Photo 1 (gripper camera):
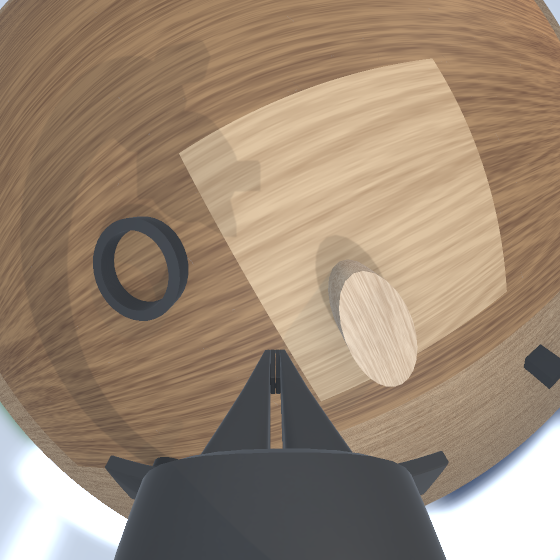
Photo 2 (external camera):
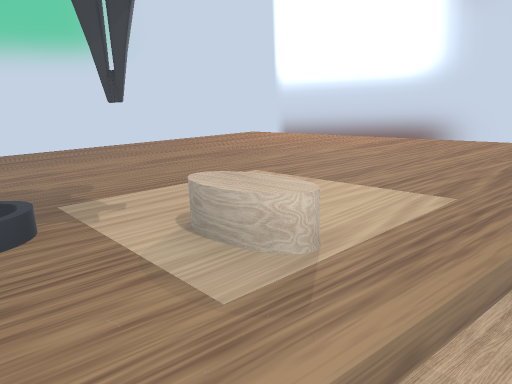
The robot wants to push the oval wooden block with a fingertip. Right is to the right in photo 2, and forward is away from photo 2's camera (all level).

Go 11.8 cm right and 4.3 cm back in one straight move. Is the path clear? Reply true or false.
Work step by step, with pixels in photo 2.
Path of the gripper's tip: [115, 102] to [268, 94]
Height above the table: 10.8 cm to 10.8 cm
Nothing is in the way.
Answer: true
